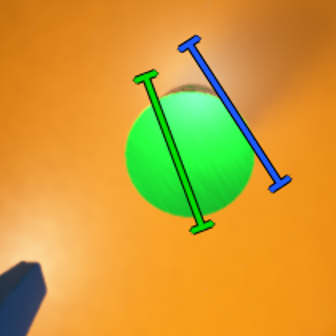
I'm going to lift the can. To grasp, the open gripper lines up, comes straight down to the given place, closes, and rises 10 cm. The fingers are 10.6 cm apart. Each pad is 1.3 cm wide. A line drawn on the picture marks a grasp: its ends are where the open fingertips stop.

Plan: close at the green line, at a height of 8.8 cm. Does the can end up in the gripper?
Yes
